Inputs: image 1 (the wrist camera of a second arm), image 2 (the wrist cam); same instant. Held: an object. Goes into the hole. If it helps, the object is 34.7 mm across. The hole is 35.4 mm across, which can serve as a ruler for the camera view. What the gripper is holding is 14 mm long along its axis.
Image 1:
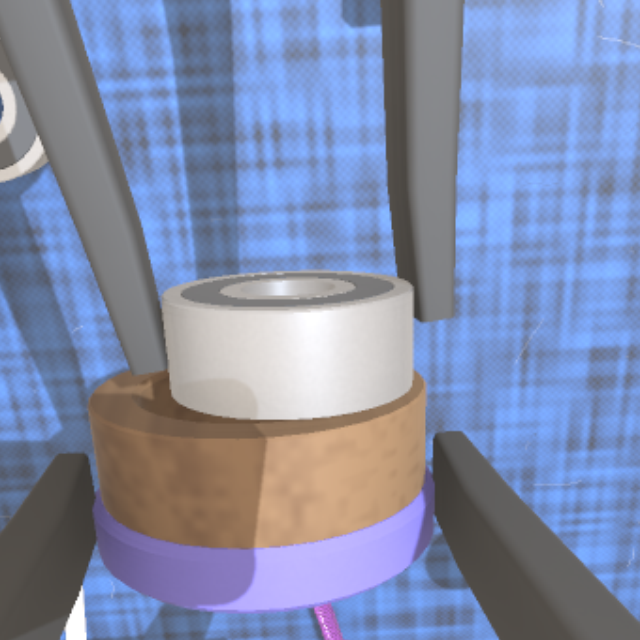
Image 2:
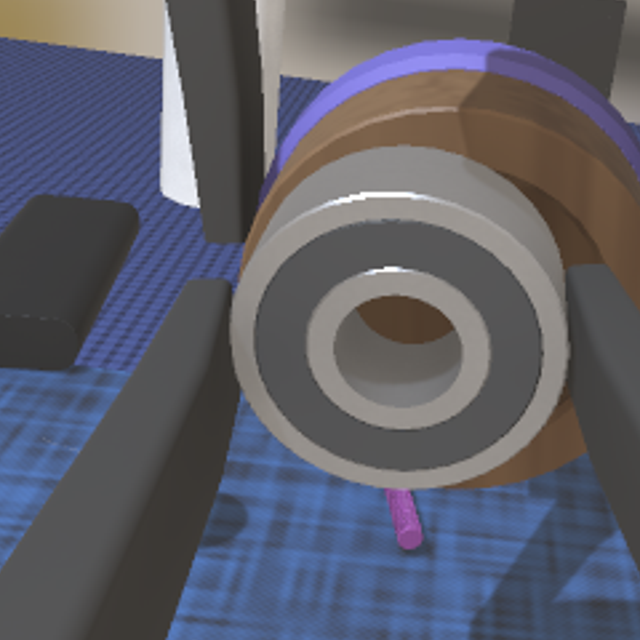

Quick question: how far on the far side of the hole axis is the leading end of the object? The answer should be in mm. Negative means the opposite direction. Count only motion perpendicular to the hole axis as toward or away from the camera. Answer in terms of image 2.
-2.5
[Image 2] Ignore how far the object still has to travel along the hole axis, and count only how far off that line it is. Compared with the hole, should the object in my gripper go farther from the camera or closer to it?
It should go farther from the camera.
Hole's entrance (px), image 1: [259, 383]
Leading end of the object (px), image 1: [292, 382]
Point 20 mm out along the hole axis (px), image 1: [250, 244]
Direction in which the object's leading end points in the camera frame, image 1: [0.03, 0.93, 0.37]
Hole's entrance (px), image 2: [452, 316]
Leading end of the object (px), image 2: [410, 293]
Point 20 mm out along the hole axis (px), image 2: [440, 411]
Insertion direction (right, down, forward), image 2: [0.03, -0.47, 0.88]
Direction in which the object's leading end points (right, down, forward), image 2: [0.03, -0.47, 0.88]
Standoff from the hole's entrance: 0.8 mm
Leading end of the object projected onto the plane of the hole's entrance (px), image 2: [411, 289]
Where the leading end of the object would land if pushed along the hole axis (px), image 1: [293, 387]
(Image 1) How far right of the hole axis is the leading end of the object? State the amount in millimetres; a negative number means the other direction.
4.8
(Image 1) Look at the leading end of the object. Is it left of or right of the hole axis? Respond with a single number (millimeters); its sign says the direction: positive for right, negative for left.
4.8
